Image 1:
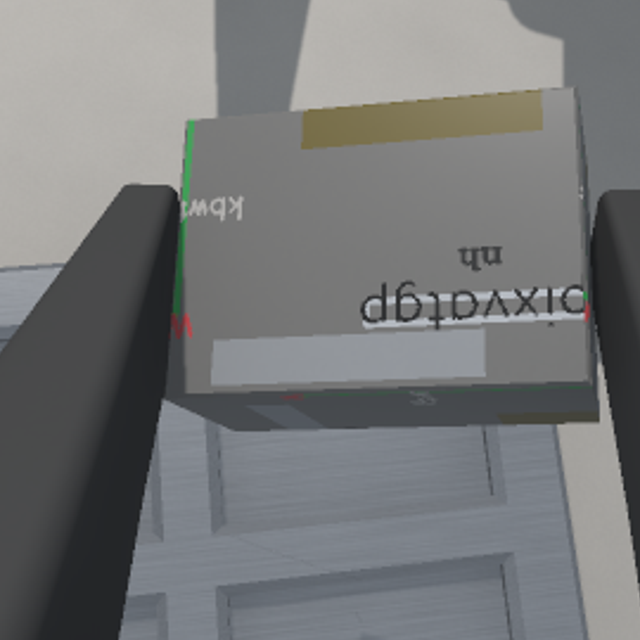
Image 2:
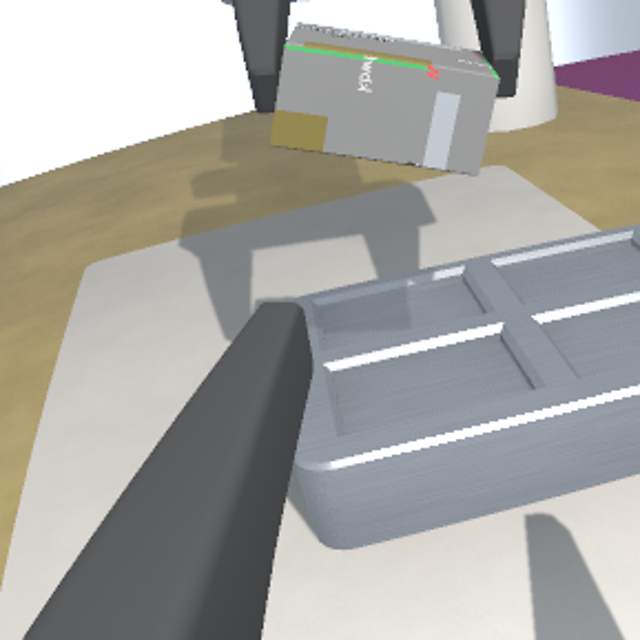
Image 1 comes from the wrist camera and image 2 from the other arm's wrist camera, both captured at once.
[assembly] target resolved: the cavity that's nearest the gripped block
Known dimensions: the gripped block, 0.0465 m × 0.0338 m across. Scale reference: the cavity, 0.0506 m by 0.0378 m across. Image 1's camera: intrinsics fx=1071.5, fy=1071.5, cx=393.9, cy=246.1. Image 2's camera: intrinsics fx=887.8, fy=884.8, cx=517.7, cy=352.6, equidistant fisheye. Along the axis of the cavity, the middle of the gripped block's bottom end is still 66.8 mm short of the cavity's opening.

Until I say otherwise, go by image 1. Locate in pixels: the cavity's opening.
[351, 406]
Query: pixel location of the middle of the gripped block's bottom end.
[412, 298]
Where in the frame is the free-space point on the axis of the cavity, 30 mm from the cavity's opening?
[365, 380]
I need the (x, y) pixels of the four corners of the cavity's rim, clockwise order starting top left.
[209, 319], [469, 298], [495, 494], [222, 524]
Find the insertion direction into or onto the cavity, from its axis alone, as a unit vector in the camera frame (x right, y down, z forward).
[-0.11, 0.28, 0.95]
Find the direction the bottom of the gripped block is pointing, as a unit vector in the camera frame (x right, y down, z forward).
[0.21, 0.32, 0.92]
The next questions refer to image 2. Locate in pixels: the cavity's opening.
[427, 374]
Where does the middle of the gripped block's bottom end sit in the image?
[374, 141]
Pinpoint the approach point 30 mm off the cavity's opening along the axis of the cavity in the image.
[409, 273]
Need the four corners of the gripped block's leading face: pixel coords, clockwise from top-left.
[285, 112], [461, 138], [476, 176], [272, 146]
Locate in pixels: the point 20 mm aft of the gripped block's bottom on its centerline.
[389, 59]
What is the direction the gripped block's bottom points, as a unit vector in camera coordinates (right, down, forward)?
[-0.22, 0.87, 0.45]
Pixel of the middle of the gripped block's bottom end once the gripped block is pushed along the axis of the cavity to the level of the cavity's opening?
[418, 384]
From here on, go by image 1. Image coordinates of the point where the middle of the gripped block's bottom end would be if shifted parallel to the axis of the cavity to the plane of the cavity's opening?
[366, 382]
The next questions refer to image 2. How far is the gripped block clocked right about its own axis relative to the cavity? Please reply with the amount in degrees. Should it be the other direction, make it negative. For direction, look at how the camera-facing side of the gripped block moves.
-7
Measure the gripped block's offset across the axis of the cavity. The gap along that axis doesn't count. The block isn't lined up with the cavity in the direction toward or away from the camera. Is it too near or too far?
Too near
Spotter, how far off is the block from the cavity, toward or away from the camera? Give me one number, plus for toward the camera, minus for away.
+5 mm
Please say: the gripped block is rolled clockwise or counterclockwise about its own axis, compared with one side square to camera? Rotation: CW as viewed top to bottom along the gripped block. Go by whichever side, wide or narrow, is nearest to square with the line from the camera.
Counterclockwise
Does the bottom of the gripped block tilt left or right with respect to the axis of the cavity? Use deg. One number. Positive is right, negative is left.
-19
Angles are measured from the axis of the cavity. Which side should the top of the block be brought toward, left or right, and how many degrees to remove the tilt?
Left, 19°
